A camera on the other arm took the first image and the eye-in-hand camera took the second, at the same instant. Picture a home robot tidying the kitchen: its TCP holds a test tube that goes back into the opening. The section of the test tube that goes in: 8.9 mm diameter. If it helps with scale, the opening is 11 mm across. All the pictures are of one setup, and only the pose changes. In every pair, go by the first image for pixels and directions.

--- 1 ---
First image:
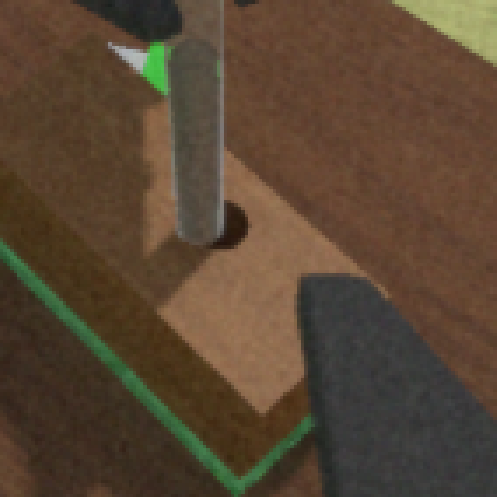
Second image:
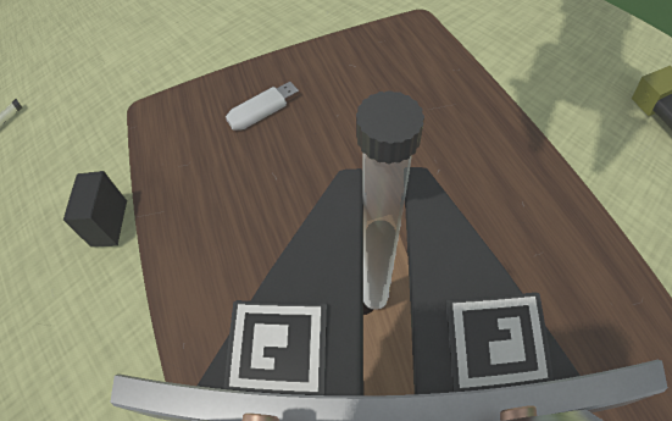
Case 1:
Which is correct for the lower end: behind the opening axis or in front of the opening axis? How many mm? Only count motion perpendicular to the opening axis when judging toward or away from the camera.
3 mm in front

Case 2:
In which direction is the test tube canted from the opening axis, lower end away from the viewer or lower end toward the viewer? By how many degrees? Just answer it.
0.8 degrees toward

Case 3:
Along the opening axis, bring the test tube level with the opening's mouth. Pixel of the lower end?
(198, 234)

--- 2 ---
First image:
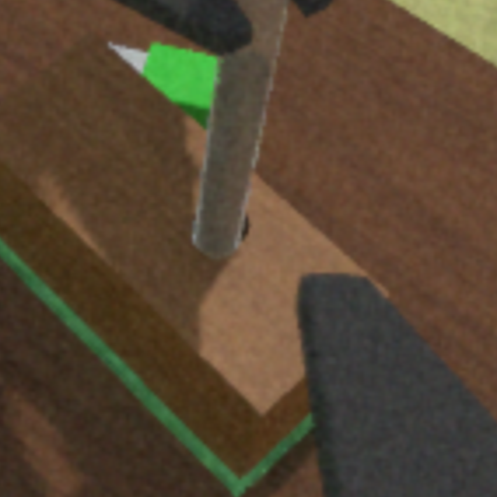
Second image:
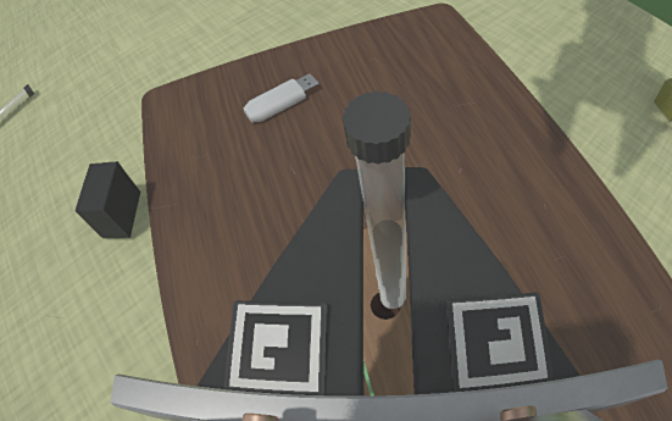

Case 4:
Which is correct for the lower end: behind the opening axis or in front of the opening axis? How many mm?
4 mm in front

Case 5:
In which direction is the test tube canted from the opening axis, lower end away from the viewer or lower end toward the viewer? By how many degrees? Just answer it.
2.8 degrees toward

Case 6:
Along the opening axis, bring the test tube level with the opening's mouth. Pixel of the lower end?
(215, 241)

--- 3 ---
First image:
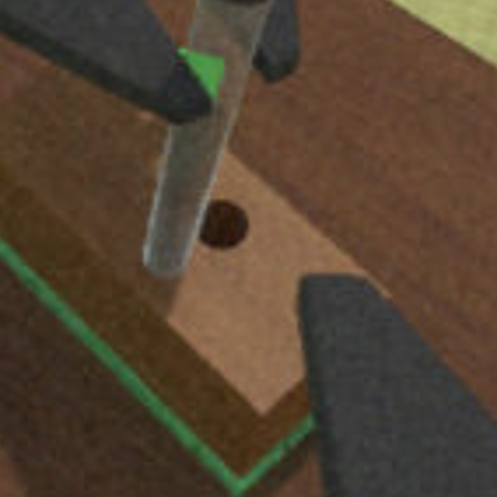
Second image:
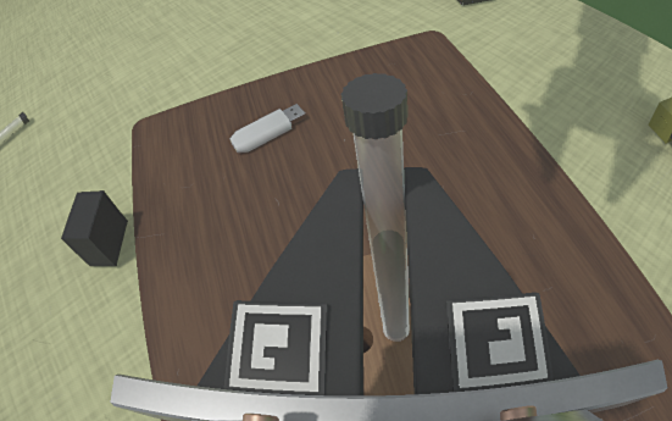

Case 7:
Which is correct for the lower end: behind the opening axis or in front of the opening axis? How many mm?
10 mm in front

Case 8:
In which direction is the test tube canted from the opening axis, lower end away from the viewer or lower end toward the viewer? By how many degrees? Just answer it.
2.5 degrees away

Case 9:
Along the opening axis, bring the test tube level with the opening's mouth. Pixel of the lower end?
(165, 263)

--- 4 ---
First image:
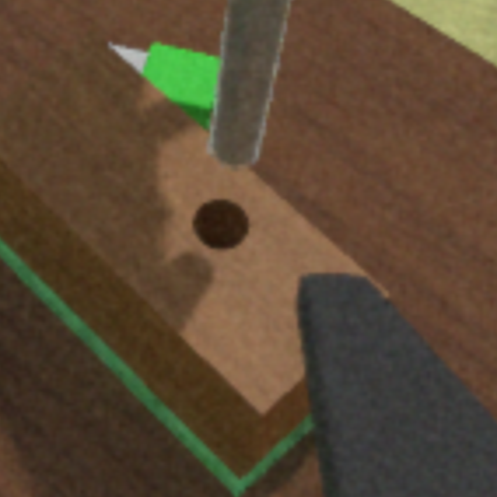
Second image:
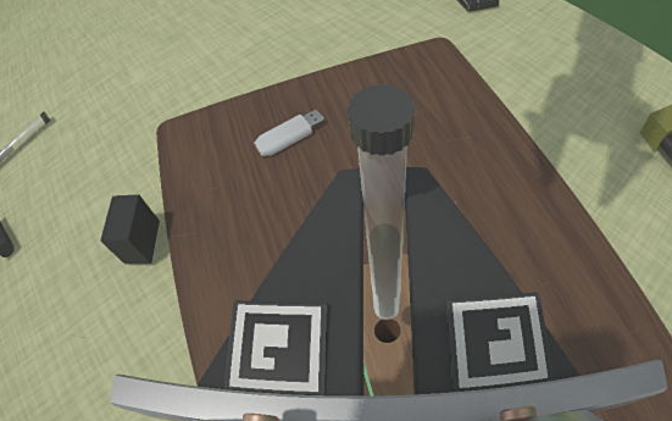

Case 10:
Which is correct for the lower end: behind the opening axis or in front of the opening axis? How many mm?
0 mm

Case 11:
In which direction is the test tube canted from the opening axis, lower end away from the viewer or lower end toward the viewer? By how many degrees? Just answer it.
0.0 degrees

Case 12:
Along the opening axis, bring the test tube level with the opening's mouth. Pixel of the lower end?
(221, 224)

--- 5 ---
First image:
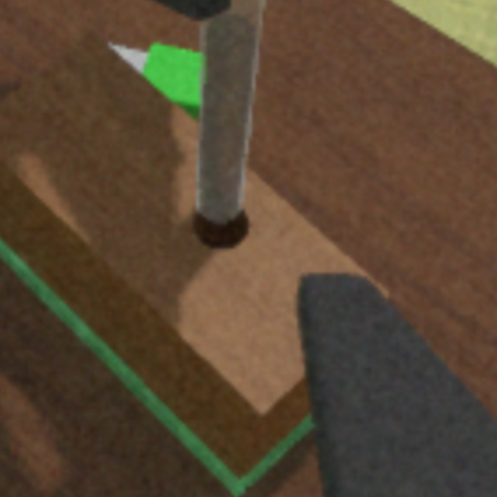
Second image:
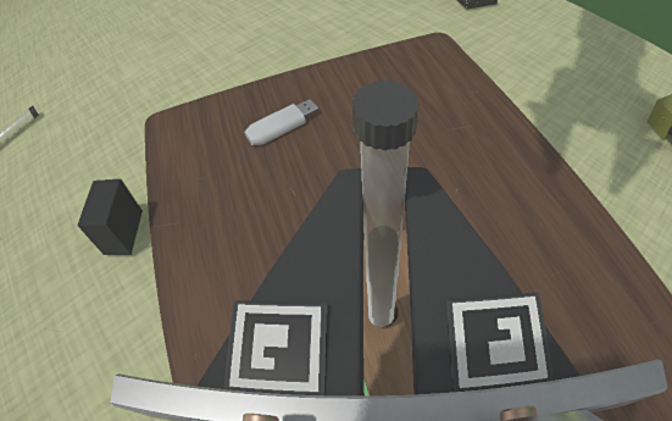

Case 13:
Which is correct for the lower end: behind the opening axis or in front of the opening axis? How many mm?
2 mm behind

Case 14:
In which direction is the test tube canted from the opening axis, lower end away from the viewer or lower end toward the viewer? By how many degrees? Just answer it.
0.3 degrees toward

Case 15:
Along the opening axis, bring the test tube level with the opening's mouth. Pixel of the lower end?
(217, 212)
